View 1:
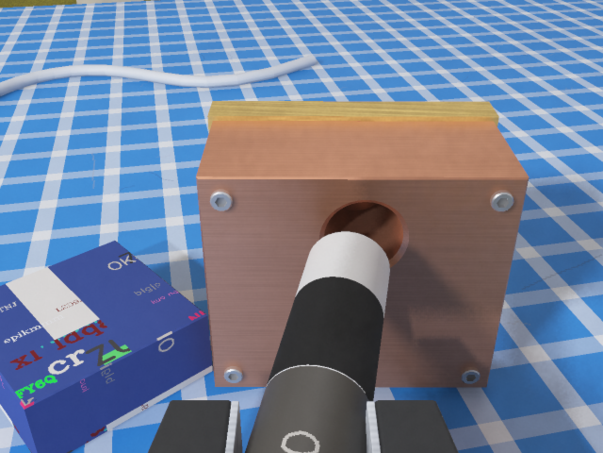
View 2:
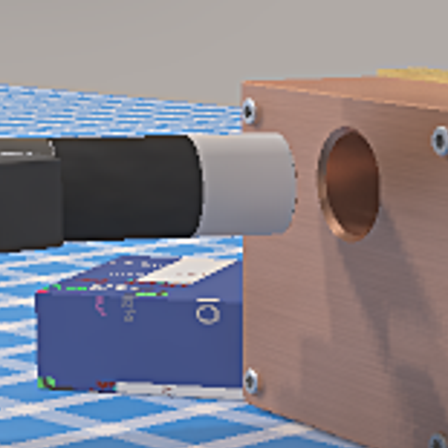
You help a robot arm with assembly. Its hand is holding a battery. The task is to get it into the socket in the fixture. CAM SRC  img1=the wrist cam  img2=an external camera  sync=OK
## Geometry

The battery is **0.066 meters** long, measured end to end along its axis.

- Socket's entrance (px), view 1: [364, 239]
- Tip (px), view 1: [348, 266]
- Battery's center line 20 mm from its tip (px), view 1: [335, 322]
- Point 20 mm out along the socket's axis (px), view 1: [371, 290]
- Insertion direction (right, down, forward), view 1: [0.00, -0.52, 0.85]
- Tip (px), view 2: [279, 183]
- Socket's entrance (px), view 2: [348, 184]
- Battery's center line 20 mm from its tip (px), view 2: [173, 186]
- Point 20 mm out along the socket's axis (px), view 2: [252, 191]
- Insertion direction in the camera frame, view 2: [0.81, -0.11, 0.58]
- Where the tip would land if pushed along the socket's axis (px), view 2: [334, 180]
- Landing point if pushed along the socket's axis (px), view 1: [345, 237]
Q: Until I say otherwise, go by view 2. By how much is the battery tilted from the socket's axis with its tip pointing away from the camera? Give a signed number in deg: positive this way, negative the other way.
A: -10
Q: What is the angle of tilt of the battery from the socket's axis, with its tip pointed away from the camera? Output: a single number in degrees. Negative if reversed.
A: -10
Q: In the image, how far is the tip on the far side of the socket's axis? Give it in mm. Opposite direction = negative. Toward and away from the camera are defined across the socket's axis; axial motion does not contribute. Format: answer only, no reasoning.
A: 4
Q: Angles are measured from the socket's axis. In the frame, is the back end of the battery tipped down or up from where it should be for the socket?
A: up
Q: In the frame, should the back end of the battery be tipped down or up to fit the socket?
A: down
